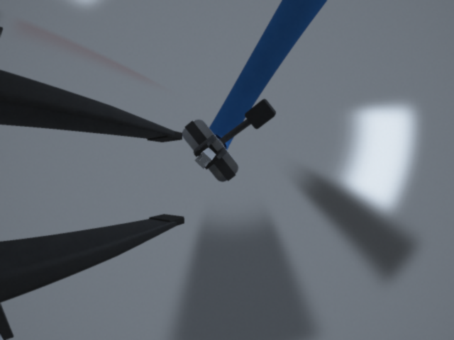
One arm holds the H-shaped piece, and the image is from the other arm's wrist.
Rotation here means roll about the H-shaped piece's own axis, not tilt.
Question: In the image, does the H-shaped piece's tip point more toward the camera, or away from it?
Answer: toward

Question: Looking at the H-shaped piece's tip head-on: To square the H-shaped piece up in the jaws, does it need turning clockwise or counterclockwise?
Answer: clockwise
